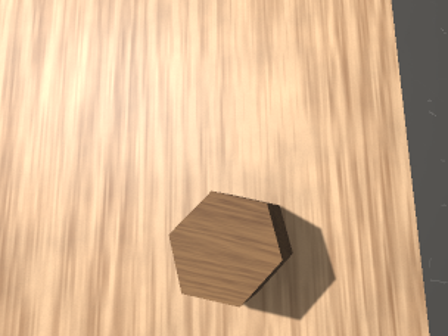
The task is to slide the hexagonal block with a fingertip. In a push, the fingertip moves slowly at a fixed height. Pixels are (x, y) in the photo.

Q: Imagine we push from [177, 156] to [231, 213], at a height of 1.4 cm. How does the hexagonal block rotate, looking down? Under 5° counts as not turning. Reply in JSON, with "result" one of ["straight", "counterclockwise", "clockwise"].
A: {"result": "clockwise"}
